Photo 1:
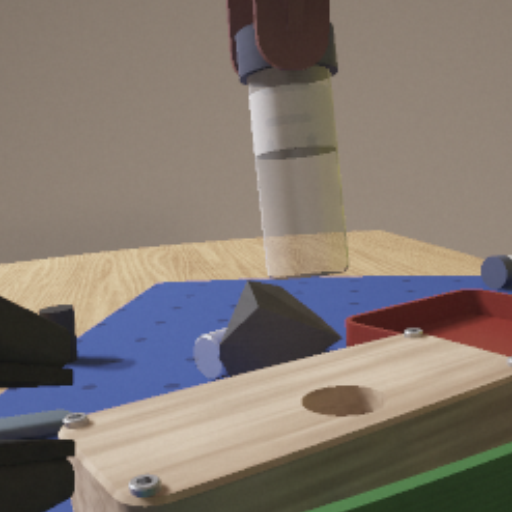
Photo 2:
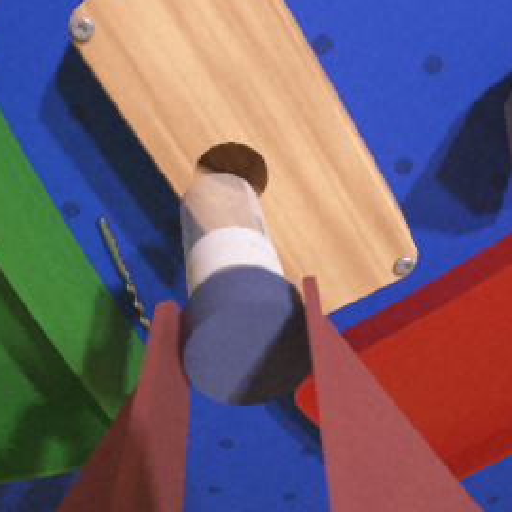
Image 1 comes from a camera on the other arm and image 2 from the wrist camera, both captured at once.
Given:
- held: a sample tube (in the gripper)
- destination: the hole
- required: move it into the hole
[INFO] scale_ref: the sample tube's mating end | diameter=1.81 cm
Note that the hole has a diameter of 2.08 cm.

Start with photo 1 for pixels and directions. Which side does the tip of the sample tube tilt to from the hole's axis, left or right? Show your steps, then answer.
Tip at [309, 275]
30 mm back along its center line: [295, 140]
If it were straight, that would be at [304, 138]
The difference has a component of 10.2 px left
At about 4.64 px/mm, that's 10.2 / 4.64 = 2.2 mm
Its back end leans asin(2.2 / 30) = 4° that way, so its tip points right
Answer: Right

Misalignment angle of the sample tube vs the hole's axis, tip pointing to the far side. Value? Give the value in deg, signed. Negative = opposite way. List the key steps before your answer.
If it were straight, the sample tube would be seen about 80° from end-on
It's seen about 87° from end-on
Its back end leans 87 - 80 = 7° to the far side, so its tip points to the near side
Answer: -7
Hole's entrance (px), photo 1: [344, 399]
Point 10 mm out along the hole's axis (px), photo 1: [343, 359]
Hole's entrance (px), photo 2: [231, 176]
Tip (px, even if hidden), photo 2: [219, 207]
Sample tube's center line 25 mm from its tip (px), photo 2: [230, 261]
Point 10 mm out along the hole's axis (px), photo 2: [230, 193]
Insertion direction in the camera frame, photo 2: [-0.01, -0.34, 0.94]
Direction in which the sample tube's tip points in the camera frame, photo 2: [-0.13, -0.29, 0.95]
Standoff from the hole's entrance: 30.7 mm
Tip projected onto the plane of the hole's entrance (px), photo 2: [222, 151]
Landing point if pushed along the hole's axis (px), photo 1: [313, 405]

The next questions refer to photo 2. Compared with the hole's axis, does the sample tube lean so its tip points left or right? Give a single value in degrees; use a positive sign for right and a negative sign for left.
-7

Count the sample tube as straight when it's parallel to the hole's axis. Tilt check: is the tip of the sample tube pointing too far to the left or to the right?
left
